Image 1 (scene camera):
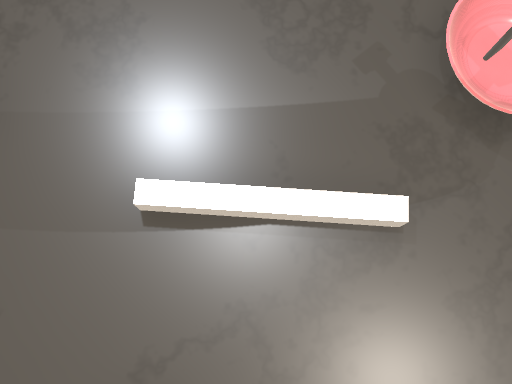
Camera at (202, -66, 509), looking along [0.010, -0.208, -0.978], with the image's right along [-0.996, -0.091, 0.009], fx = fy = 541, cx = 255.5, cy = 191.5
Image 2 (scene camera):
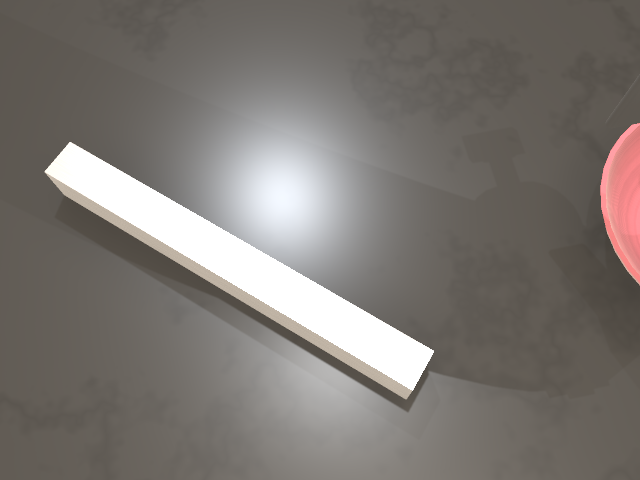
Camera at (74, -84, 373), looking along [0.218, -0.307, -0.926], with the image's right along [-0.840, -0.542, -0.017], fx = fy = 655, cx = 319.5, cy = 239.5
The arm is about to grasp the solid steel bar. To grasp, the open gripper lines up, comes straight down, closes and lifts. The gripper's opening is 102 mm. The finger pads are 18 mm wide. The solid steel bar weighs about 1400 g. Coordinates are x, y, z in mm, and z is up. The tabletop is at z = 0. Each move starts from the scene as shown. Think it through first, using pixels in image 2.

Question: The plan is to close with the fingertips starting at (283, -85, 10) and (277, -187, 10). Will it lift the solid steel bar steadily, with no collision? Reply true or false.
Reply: Open fingertips: (30, 293) and (147, 167)
Their height above the table: 10 mm
Way in: clear.
The fingers overlap it by 22 mm from their tips.
Width at the pads: 26 mm
Once gripped, the pads press on it about 10° from head-on.
Weight: about 1400 g
Center of mass: (231, 265), 87 mm horizontally from the middle of where it's gripped
That's more twist than the pads can resist.
Answer: false

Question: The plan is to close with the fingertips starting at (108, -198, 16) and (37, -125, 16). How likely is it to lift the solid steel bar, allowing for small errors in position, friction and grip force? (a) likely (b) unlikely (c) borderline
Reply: Open fingertips: (389, 288) and (435, 475)
Their height above the table: 16 mm
Way in: clear.
The fingers overlap it by 15 mm from their tips.
They meet a corner or a slope.
That's too steep for friction to hold.
Answer: b
